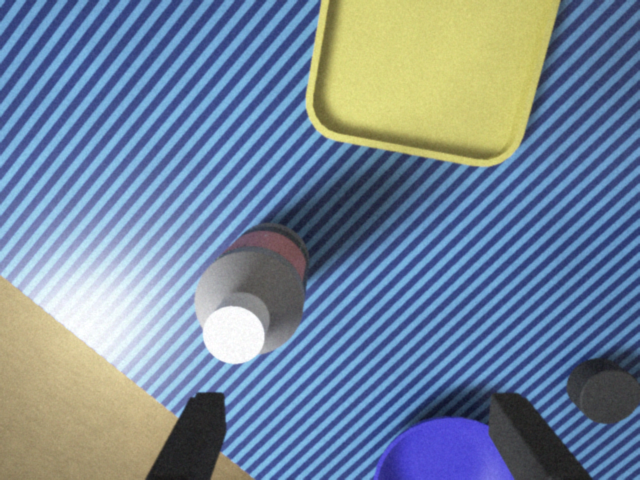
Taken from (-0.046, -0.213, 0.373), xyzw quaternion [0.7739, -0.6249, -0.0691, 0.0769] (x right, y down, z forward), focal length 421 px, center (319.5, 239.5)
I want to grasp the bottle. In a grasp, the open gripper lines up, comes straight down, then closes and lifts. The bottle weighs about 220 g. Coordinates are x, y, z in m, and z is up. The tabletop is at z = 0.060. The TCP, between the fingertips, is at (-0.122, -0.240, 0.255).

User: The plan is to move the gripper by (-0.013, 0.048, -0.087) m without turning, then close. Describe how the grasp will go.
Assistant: It's held firmly, and lifts cleanly.

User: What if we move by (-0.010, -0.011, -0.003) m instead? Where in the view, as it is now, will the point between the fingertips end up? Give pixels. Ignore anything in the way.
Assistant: (383, 441)
